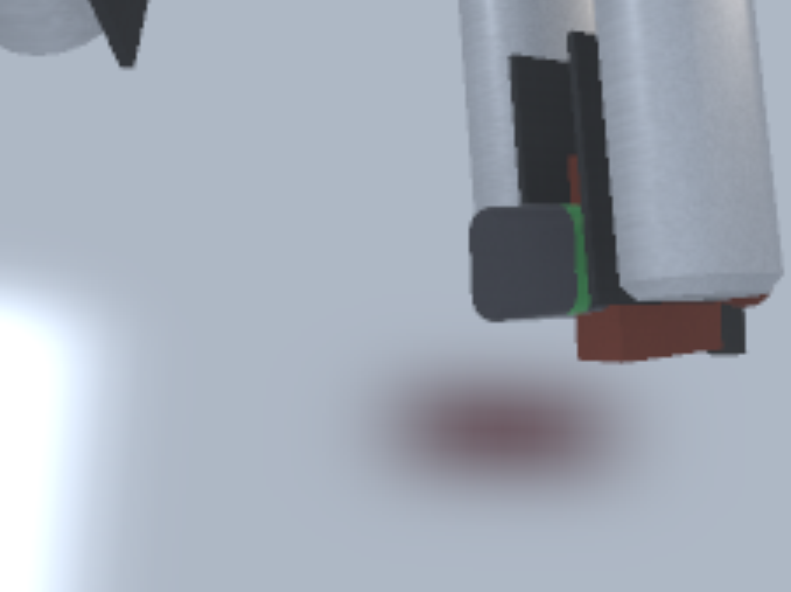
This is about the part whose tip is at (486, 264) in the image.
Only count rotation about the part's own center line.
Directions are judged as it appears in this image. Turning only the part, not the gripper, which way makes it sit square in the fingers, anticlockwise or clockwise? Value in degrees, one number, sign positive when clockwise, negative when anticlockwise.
-7
